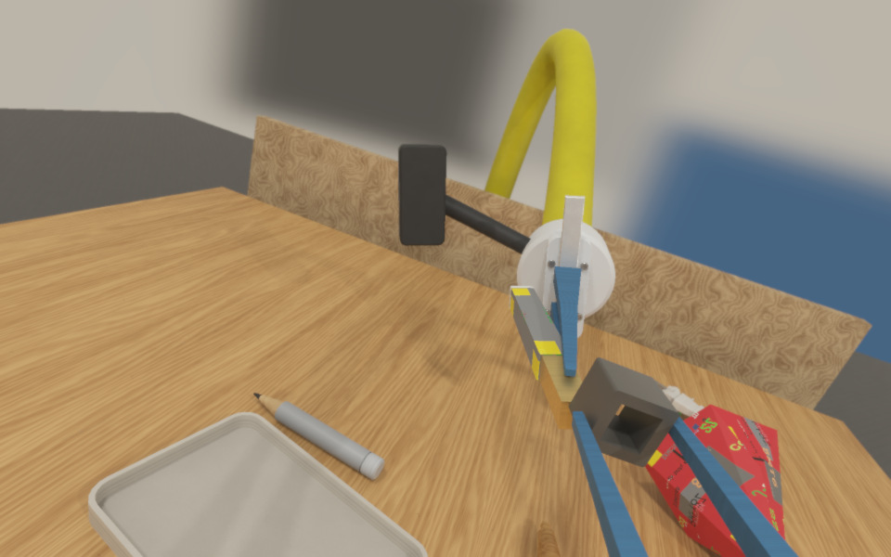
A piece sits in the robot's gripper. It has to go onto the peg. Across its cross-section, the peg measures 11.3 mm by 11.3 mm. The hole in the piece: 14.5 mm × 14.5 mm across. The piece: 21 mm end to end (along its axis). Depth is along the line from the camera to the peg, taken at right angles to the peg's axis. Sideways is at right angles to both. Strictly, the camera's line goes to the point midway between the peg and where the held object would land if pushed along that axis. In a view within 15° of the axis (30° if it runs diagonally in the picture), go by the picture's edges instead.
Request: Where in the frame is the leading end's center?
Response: (610, 392)
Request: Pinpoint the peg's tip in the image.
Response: (575, 415)
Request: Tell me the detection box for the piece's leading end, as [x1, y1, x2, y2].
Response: [567, 356, 654, 427]
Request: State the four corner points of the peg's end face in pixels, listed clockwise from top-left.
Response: (561, 401), (593, 402), (589, 429), (558, 429)
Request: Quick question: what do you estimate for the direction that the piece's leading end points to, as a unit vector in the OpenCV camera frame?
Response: [0.01, -0.34, 0.94]
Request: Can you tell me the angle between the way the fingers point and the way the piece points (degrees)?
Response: 0.0
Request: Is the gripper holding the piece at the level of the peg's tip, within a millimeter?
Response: Yes
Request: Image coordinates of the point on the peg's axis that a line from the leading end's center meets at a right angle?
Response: (576, 416)
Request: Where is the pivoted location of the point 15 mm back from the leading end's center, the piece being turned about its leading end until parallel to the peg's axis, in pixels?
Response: (625, 417)
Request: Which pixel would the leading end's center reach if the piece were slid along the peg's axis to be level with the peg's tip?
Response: (609, 391)
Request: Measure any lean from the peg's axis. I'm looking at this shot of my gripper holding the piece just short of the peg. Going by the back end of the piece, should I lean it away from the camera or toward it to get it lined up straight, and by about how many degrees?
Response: Toward the camera, 1.8°
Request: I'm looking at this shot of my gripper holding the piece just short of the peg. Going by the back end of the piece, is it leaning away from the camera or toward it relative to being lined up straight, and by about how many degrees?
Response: Away from the camera, 1.8°
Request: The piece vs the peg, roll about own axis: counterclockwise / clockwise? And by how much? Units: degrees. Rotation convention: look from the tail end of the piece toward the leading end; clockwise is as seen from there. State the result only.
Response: 20.9° clockwise
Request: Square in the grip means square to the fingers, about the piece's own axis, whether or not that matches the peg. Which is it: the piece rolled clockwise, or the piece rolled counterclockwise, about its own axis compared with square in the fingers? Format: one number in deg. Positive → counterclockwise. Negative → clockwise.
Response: -23.2
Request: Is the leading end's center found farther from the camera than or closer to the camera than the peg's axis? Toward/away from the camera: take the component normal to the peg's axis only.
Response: Closer
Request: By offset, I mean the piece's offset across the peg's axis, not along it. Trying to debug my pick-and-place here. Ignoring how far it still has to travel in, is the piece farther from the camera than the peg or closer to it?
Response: Closer
